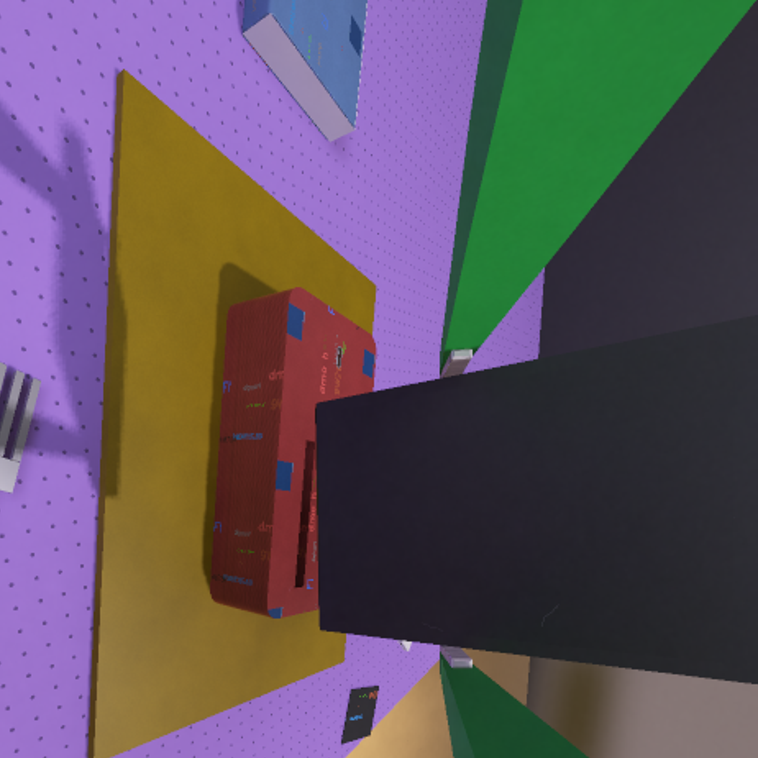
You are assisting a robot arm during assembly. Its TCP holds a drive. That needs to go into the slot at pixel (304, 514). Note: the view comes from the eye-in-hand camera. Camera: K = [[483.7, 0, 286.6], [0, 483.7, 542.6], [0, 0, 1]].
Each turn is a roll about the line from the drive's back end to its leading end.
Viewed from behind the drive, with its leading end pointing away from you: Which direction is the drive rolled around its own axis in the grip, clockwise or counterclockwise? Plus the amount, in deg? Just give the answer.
Counterclockwise, 2°
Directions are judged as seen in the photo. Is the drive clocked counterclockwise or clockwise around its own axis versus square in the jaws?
Counterclockwise
